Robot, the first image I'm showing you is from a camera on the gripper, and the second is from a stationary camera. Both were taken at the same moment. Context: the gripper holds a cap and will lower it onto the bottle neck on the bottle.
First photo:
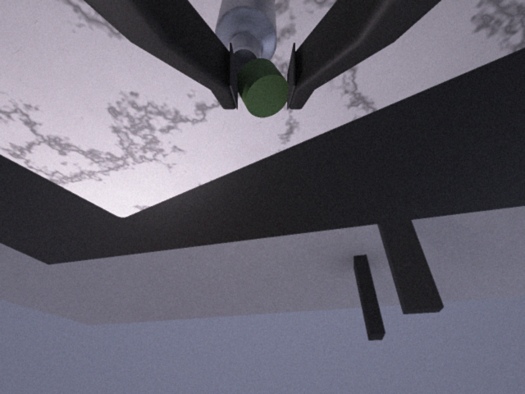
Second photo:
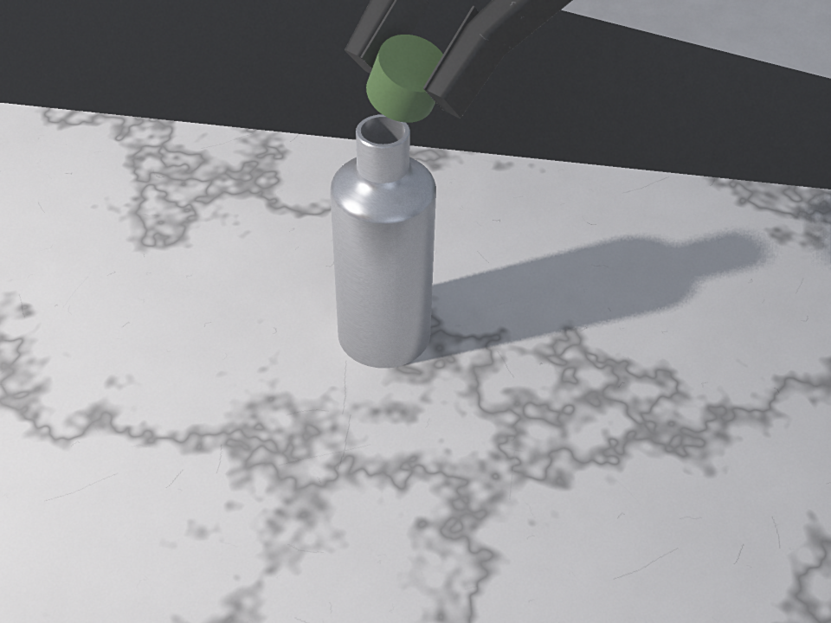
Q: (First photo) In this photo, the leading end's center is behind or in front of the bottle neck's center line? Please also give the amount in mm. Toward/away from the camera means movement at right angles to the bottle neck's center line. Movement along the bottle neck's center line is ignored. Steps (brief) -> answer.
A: The first photo: leading end at [256, 80], bottle neck at [244, 63]
The second photo: leading end at [400, 94], bottle neck at [382, 130]
Let g be the gap along the axis, d the offset away from the first photo's camera, and s the offset to the right in the first photo
s ≈ 7.3 mm
In the first photo it looks 7.3 mm out along the axis: 0.47 g + 0.88 d - 0.04 s = 7.3
In the second photo it looks 11.6 mm out along the axis: 0.79 g - 0.43 d - 0.44 s = 11.6
Solving: g = 18.2 mm, d = -1.1 mm
Answer: 1.1 mm in front

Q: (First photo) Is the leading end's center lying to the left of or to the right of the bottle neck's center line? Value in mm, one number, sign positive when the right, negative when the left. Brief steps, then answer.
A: Leading end at [256, 80], bottle neck at [244, 63]
Gap along the axis ≈ 18.2 mm
Pushed straight on, it lands at [257, 62]
Its miss has a component of 13.0 px to the right
Scale that way ≈ 1.79 px/mm
Offset = 13.0 / 1.79 = 7.3 mm
Answer: 7.3
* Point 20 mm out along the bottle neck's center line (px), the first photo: [242, 83]
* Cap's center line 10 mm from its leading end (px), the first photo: [263, 90]
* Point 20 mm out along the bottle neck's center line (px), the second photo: [382, 82]
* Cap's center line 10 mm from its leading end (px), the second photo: [408, 75]
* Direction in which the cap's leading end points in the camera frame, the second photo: [-0.28, 0.46, 0.84]
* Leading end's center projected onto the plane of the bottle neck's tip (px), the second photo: [399, 138]

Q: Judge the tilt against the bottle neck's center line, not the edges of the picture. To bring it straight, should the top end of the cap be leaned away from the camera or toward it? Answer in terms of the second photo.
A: Lean it 14 degrees away from the camera.
